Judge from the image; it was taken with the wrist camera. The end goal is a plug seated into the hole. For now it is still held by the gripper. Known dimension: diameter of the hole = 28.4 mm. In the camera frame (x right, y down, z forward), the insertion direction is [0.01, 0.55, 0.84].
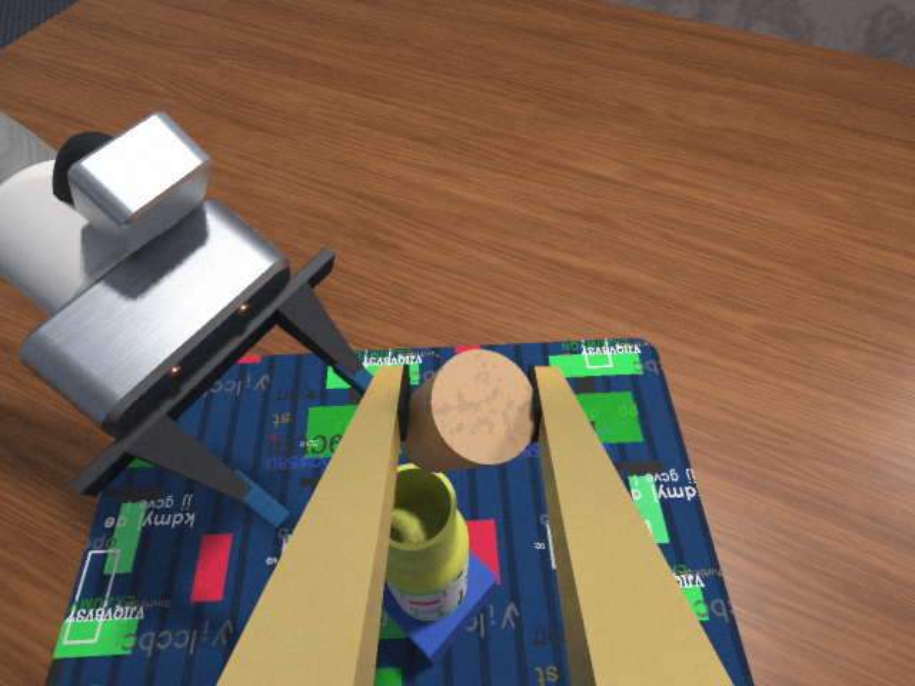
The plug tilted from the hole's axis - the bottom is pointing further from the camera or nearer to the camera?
further
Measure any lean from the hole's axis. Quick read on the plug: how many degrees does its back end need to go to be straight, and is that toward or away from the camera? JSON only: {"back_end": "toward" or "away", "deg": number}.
{"back_end": "away", "deg": 18}
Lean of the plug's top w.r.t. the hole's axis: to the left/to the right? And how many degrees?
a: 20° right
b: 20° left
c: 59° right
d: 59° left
a
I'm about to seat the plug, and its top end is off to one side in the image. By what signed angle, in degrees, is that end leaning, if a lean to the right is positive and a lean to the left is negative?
20°
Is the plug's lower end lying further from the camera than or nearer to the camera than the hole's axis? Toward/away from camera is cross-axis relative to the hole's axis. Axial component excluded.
further
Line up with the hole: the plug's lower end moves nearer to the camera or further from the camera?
nearer
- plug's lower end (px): [436, 429]
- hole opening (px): [412, 505]
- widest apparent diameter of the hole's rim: 78 px
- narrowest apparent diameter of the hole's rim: 74 px
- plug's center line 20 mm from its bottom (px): [462, 416]
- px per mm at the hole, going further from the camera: 2.7
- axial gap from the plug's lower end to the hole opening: 51 mm
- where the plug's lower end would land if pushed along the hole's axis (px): [441, 486]
